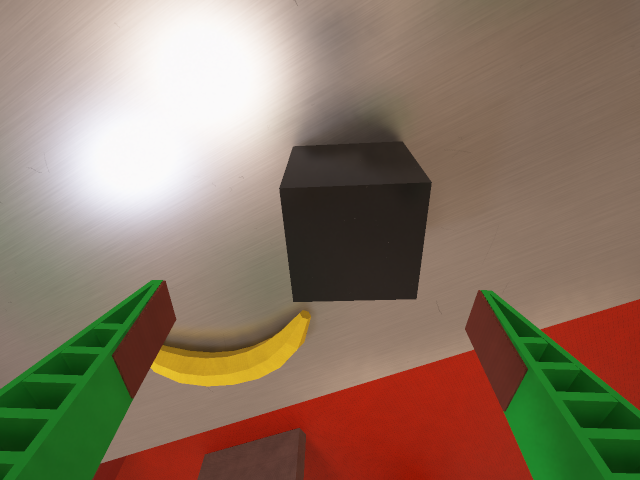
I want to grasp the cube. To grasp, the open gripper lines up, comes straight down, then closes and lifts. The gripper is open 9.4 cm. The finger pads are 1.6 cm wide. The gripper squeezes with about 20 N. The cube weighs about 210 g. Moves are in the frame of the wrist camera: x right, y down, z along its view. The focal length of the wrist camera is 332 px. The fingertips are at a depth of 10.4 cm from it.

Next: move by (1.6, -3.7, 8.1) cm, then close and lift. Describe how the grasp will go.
It's held firmly, and lifts cleanly.

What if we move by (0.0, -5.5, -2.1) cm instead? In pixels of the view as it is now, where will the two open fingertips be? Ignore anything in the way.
(132, 96) and (510, 106)

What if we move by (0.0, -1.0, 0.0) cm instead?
(171, 269) and (470, 278)
